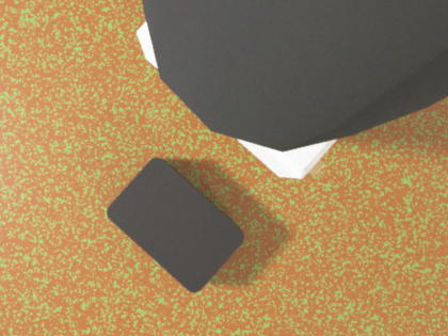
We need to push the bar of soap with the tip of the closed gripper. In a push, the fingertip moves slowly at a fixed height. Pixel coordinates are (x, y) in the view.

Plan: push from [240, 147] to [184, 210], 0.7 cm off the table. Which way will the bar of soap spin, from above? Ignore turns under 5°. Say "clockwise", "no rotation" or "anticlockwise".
no rotation
